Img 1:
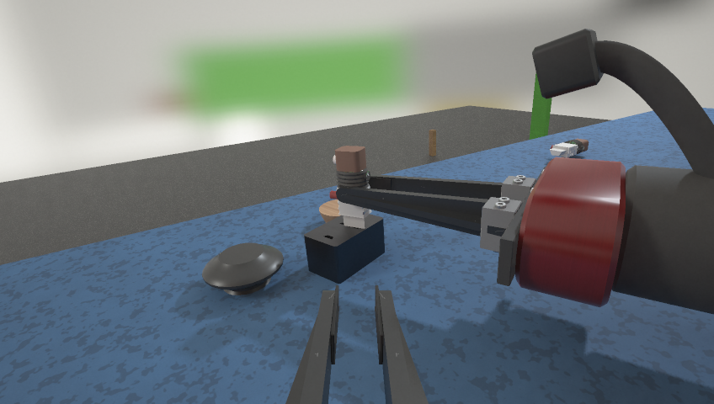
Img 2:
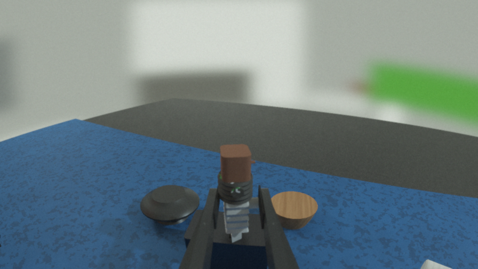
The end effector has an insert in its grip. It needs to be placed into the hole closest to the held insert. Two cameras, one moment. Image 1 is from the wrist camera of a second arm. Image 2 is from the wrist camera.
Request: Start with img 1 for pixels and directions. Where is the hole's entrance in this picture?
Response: (351, 224)
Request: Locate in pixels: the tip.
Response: (356, 225)
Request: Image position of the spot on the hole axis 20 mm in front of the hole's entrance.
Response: (349, 200)
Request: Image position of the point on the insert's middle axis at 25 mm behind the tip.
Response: (353, 195)
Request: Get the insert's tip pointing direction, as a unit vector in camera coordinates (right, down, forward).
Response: [0.07, 0.93, 0.37]
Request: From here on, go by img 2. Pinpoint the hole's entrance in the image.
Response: (236, 229)
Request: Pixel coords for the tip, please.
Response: (235, 233)
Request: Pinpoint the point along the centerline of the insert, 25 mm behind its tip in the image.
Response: (235, 204)
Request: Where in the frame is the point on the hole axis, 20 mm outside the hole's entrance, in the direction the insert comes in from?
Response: (236, 206)
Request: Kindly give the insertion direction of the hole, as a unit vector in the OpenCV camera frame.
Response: [0.00, 0.95, 0.30]
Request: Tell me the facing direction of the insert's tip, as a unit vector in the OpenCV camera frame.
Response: [0.00, 0.95, 0.30]
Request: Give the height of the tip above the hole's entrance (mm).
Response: 0.2 mm
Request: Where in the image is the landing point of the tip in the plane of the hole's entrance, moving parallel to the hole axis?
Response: (235, 233)
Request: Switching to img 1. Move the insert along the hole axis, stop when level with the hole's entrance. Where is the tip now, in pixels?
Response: (356, 225)
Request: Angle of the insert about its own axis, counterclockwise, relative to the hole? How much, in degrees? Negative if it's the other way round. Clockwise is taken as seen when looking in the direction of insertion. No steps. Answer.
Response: +13
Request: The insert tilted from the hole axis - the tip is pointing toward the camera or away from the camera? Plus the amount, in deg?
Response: 0°
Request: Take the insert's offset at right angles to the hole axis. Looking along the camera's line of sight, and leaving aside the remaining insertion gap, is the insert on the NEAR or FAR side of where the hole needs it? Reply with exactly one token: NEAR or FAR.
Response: NEAR
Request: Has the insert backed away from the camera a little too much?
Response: No
